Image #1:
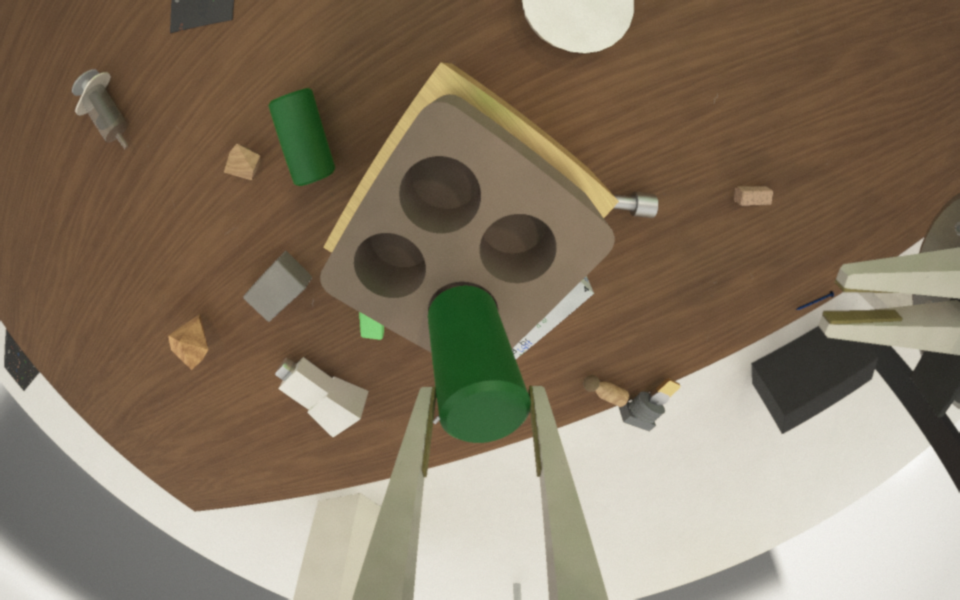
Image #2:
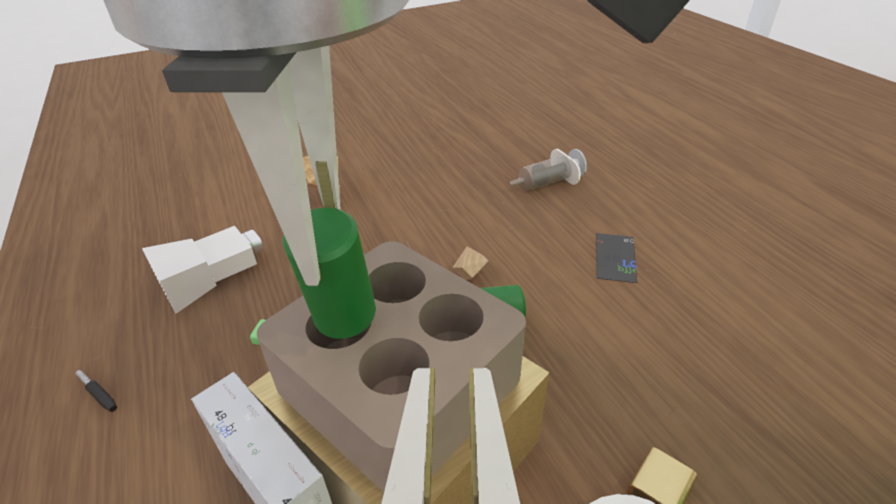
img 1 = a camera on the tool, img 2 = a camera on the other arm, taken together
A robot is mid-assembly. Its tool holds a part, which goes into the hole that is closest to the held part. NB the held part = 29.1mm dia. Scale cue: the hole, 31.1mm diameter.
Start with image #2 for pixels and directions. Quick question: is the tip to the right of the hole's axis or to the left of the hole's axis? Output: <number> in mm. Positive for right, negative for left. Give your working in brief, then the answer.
Tip at [345, 313], hole at [338, 323]
Gap along the axis ≈ 6.8 mm
Pushed straight in, it lands at [347, 323]
Its miss has a component of 8.6 px right
Scale that way ≈ 2.16 px/mm
Offset = 8.6 / 2.16 = 4.0 mm
=> +4.0
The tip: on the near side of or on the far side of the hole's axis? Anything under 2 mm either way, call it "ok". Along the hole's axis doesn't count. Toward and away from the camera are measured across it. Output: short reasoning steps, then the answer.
Image #2: tip at [345, 313], hole at [338, 323]
Image #1: tip at [461, 313], hole at [463, 312]
Let g be the gap along the axis, d the offset away from image #2's camera, and s the offset to the right in image #2
s ≈ 4.0 mm
In image #2 it looks 3.7 mm out along the axis: 0.7 g + 0.72 d - 0.01 s = 3.7
In image #1 it looks -0.5 mm across the axis (right is positive): -0.89 d - 0.46 s = -0.5
Solving: g = 6.9 mm, d = -1.5 mm
=> ok
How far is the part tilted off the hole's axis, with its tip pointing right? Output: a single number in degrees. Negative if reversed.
+3
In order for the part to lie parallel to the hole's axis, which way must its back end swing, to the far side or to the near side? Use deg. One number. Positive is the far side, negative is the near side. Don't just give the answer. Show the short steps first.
Tip at [345, 313]
50 mm back along its center line: [323, 243]
If it were straight, that would be at [327, 228]
The difference has a component of 12.6 px to the near side
At about 1.49 px/mm, that's 12.6 / 1.49 = 8.5 mm
Its back end leans asin(8.5 / 50) = 10° that way, so its tip points to the far side
=> +10
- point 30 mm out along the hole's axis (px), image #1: [459, 357]
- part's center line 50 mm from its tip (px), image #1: [482, 400]
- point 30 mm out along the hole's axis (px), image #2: [328, 277]
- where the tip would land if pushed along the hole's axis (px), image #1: [462, 304]
